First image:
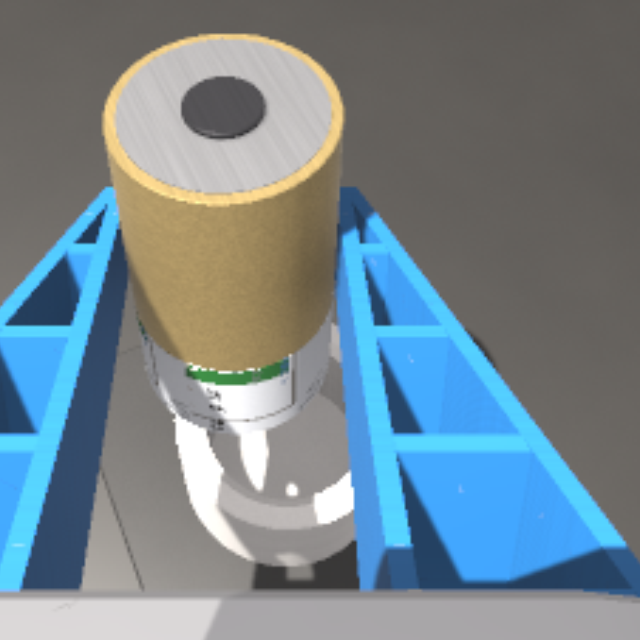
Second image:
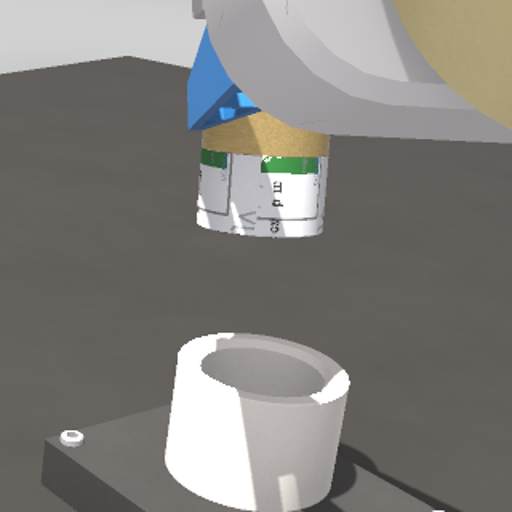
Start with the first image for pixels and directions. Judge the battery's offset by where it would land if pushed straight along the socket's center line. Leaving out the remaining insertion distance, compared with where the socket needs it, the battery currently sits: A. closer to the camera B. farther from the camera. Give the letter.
A

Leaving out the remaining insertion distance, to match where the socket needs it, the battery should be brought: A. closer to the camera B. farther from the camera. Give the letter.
B

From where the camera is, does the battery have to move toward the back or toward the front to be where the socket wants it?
back

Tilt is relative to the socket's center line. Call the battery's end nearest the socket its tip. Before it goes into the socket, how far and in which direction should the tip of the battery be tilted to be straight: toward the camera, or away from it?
8.5° away from the camera

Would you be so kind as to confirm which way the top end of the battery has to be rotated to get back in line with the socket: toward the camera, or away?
Toward

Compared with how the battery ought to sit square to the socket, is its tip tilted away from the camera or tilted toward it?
Toward it

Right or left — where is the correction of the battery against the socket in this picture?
Right

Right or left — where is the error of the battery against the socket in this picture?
Left
